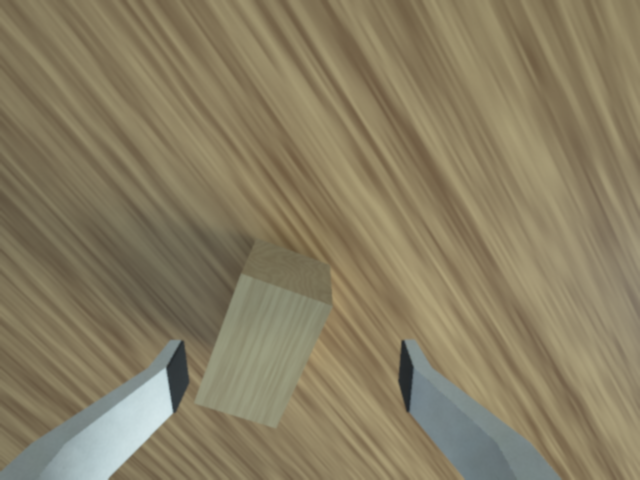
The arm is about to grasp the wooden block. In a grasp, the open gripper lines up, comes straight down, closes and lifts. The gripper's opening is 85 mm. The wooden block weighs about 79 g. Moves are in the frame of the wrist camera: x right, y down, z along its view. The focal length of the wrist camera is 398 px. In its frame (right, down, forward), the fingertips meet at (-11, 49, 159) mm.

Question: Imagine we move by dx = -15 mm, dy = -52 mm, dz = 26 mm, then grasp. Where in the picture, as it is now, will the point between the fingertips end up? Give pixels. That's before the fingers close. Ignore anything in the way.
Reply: (264, 232)

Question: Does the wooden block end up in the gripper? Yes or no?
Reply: No

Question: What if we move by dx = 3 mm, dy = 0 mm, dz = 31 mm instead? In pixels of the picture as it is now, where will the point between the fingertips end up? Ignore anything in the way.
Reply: (304, 341)

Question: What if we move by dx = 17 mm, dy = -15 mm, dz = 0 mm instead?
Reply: (335, 322)
